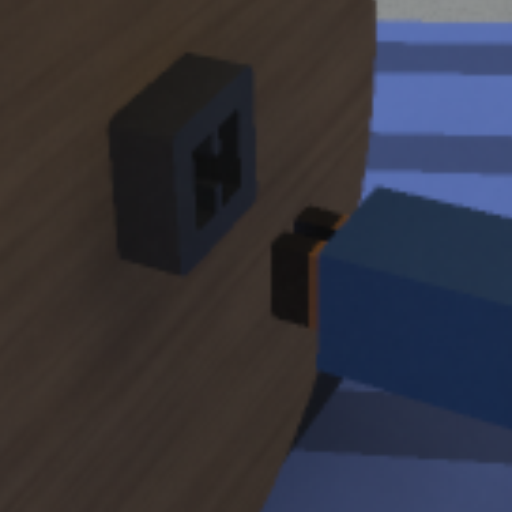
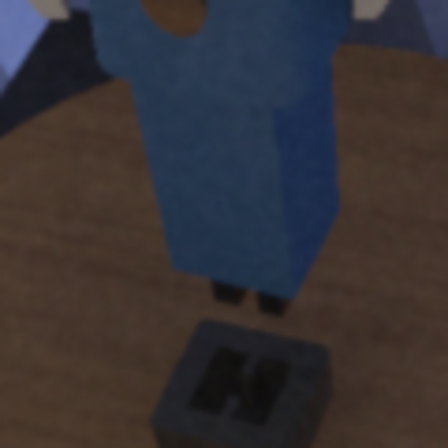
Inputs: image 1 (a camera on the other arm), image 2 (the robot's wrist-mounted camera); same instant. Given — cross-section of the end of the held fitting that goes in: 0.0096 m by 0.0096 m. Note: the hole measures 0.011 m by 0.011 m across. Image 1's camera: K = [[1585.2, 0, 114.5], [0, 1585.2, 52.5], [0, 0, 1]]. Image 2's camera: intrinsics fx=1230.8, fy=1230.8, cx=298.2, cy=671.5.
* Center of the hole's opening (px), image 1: [217, 170]
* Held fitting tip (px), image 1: [288, 260]
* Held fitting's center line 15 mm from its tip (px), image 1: [411, 293]
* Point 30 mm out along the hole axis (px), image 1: [467, 232]
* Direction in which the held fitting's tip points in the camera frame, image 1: [-0.85, -0.18, 0.49]
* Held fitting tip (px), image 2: [263, 283]
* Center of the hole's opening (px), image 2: [240, 385]
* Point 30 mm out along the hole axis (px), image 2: [208, 206]
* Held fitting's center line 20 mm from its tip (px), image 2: [244, 155]
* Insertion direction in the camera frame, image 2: [0.08, 0.45, 0.89]
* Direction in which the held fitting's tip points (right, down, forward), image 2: [0.08, 0.45, 0.89]
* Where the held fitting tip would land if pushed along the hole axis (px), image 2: [270, 332]
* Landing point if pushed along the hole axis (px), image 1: [218, 241]
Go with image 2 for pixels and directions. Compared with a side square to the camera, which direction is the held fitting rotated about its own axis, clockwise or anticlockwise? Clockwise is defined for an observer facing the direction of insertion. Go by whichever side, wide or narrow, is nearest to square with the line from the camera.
Clockwise
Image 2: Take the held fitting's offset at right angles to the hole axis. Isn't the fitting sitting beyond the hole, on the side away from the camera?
Yes
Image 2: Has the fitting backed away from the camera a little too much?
Yes
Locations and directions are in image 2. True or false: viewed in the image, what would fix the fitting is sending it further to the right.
False
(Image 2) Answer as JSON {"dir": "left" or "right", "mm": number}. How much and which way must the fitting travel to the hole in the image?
{"dir": "left", "mm": 5.0}
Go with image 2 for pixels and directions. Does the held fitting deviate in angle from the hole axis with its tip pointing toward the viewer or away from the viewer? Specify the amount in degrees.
0 degrees
